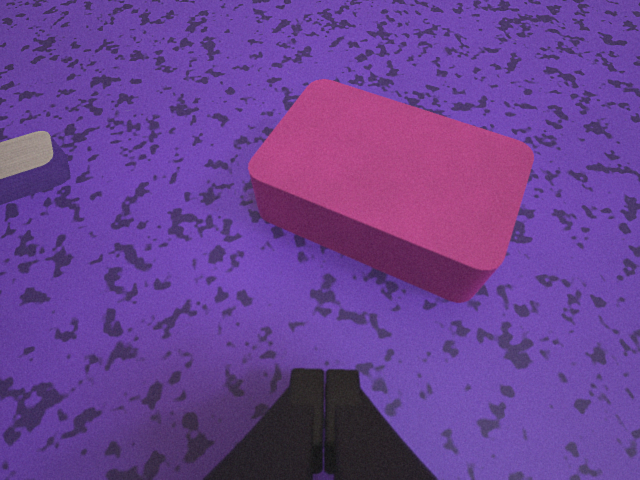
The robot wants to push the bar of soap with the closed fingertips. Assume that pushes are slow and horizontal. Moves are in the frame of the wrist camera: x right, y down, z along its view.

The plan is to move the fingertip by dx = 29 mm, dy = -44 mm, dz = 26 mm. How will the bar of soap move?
It slides, and turns counterclockwise by about 20° (seen from above).

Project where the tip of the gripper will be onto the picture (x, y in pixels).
[410, 222]

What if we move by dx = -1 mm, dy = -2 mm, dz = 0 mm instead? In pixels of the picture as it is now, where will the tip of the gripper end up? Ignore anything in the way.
[322, 374]
